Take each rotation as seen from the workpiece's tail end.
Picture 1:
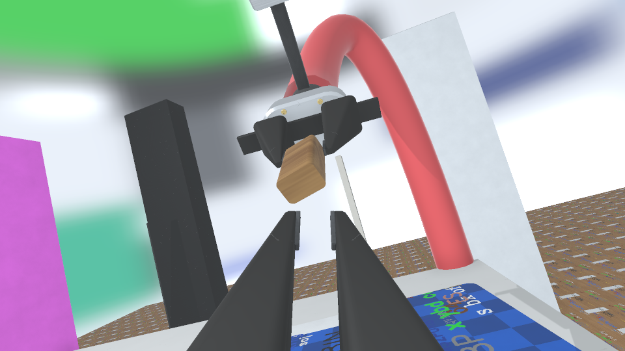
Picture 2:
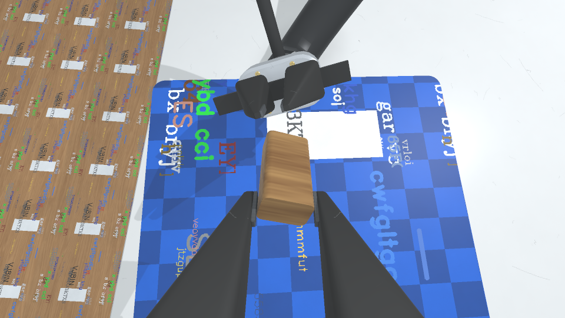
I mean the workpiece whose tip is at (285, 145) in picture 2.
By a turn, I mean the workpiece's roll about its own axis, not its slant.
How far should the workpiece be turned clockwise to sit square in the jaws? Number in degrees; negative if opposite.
-17
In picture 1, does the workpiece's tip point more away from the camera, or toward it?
Toward
